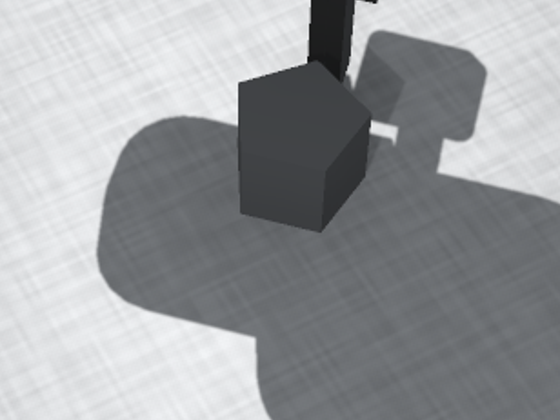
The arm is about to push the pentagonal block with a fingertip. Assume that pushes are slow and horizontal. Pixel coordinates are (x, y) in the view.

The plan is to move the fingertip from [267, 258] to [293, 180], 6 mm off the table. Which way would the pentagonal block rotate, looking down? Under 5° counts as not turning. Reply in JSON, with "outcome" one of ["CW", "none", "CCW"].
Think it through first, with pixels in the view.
In the view, it goes mostly up.
The center of mass is at [297, 147]. Projected to the push's height, it's at [296, 168].
The push's line passes through the center of mass.
Pushing up, through the center of mass, slides it with almost no turn.
Answer: {"outcome": "none"}
